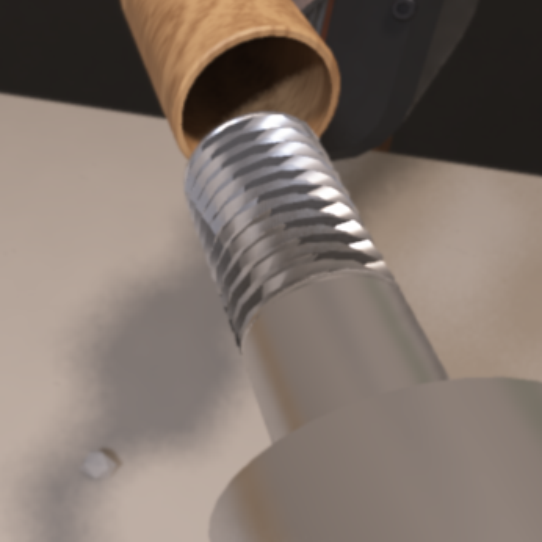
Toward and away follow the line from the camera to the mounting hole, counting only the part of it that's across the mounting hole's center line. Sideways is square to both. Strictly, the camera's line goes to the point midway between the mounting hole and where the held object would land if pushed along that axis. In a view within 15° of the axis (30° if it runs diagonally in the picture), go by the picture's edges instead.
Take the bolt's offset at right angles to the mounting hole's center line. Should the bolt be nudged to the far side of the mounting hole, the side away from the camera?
No

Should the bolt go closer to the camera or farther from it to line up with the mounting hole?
Closer

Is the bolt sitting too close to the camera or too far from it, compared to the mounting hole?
Too far

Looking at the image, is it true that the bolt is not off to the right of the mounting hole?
Yes

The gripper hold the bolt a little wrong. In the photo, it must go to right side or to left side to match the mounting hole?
Right side

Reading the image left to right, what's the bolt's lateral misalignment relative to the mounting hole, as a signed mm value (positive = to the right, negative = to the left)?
-4.5 mm

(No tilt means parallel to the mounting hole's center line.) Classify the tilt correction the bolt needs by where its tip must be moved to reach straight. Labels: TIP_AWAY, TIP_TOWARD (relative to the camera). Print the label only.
TIP_AWAY

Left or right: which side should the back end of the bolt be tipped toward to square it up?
Right

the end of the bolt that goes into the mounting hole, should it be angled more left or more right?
left

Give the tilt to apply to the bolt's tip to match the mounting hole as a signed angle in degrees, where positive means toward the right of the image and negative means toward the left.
-2°
